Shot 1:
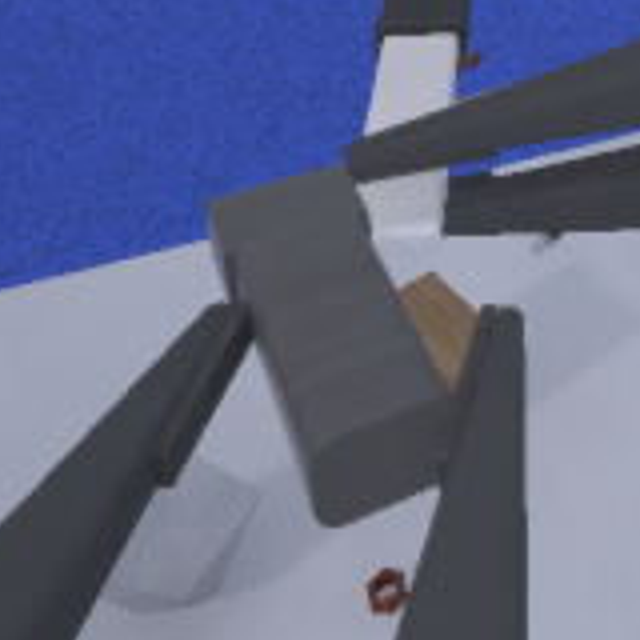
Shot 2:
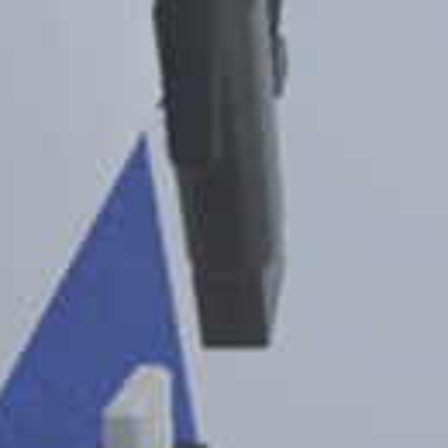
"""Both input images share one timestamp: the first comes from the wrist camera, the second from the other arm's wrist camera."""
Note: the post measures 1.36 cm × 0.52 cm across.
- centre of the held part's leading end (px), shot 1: (279, 209)
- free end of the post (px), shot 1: (392, 245)
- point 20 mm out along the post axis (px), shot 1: (378, 342)
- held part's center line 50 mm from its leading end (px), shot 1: (388, 460)
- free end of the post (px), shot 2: (137, 383)
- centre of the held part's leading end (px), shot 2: (245, 305)
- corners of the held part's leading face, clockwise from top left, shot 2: (224, 265), (286, 265), (269, 350), (200, 351)
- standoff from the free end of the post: 5.4 mm
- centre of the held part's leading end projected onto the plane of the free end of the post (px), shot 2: (246, 341)
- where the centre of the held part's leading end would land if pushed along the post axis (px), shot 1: (286, 185)
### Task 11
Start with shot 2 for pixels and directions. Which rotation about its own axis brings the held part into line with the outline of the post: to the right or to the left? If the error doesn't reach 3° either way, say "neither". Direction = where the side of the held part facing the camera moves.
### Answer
neither
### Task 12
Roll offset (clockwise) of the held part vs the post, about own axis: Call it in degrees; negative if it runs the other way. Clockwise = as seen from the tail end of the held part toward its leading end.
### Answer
-1
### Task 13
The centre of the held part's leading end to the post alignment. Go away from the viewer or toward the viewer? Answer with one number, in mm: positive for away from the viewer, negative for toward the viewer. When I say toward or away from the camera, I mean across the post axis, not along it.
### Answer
-10.3
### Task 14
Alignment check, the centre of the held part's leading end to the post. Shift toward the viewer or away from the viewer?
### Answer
toward
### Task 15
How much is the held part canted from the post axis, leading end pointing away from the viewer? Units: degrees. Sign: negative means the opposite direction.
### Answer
21
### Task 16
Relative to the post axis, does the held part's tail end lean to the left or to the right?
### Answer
left
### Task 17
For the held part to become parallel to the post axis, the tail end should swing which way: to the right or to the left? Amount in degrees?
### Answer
right, 5°
